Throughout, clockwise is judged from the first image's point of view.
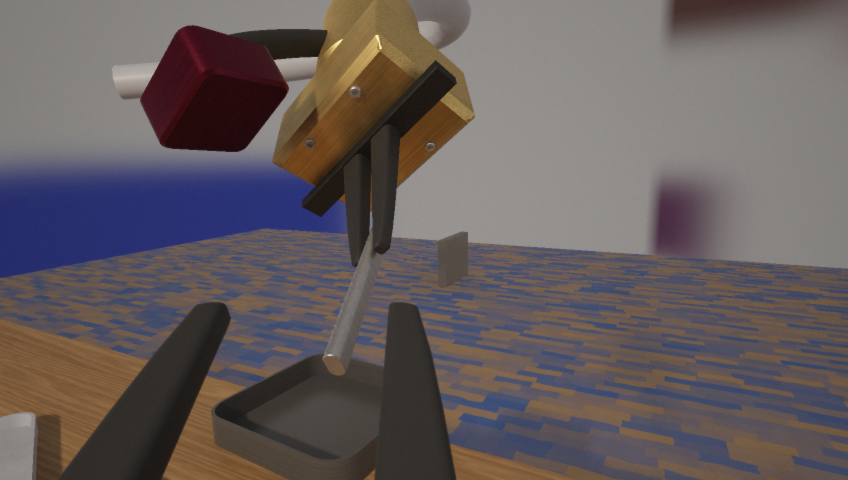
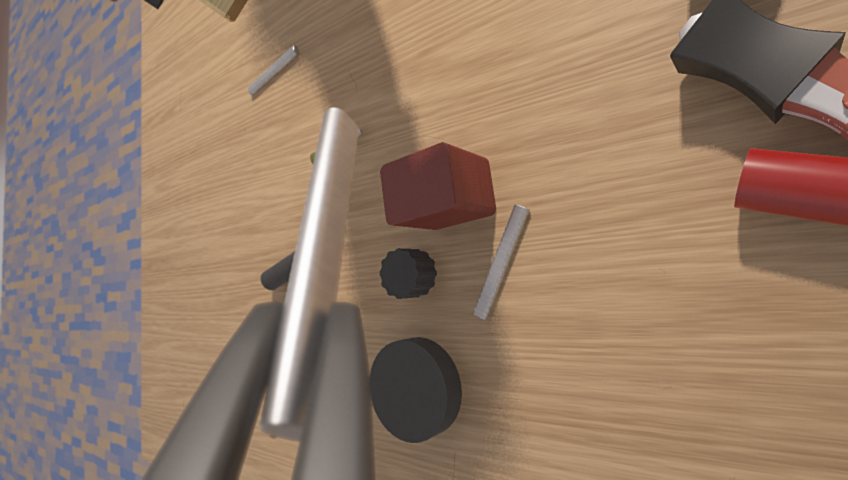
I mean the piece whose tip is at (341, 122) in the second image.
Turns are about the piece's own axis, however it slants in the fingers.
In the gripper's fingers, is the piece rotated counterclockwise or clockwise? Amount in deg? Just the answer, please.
Clockwise, 32°

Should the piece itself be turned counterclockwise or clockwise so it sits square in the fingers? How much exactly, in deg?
Counterclockwise, 32°
